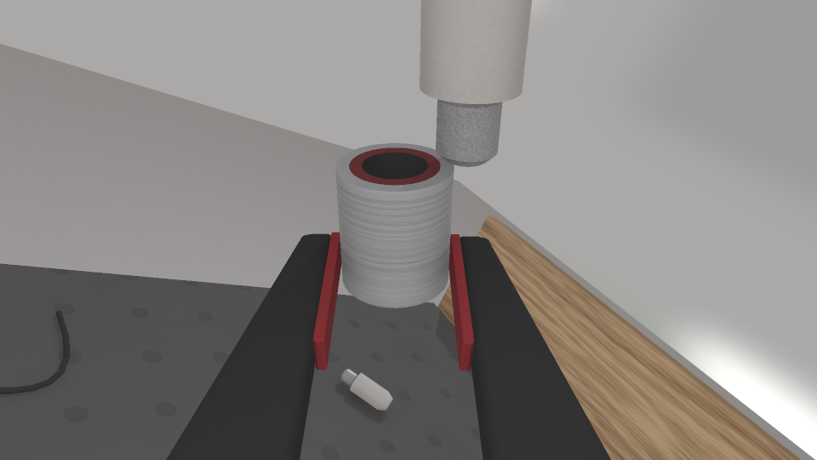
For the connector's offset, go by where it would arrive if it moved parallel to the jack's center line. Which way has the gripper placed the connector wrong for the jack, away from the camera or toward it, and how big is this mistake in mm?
Away from the camera, 4.0 mm.

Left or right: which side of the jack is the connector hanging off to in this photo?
right
